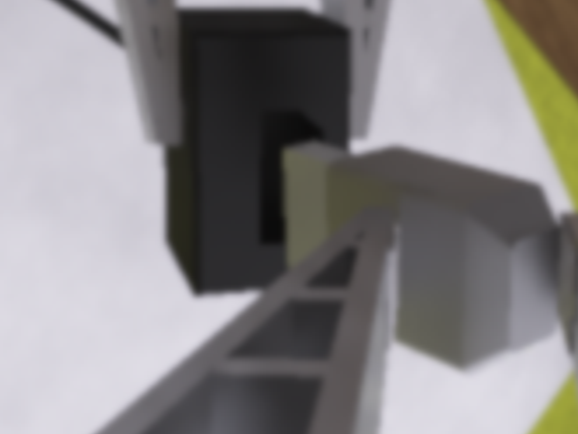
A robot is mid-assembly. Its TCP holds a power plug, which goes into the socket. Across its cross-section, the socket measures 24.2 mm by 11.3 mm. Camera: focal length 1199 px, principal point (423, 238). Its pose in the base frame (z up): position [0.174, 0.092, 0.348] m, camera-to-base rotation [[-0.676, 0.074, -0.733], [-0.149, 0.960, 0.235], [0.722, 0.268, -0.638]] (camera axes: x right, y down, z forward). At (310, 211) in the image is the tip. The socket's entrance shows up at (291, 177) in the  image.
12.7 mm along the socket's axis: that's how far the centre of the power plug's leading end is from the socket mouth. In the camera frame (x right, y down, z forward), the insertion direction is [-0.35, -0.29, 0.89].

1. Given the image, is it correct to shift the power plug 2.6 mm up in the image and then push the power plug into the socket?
Not yet. Swing the power plug's back end 23.7° left, pivoting on its tip. Twist it 3.1° clockwise, as seen from its back end. Then make that move, and guide it straight in.
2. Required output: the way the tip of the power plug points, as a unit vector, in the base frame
[-0.05, 0.04, -1.00]
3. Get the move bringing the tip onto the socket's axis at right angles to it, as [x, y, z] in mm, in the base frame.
[0.3, -2.6, -0.1]
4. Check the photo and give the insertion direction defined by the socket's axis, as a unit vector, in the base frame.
[-0.44, -0.02, -0.90]
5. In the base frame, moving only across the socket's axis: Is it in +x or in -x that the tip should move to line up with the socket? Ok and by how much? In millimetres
+x, 0.3 mm
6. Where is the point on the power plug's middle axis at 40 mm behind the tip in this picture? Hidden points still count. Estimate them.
(485, 272)
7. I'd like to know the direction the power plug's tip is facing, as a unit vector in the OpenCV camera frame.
[-0.70, -0.24, 0.68]
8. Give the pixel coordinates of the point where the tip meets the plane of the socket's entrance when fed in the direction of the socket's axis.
(291, 192)
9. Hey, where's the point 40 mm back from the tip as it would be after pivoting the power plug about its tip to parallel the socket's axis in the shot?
(387, 289)
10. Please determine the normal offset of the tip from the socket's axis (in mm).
2.6 mm
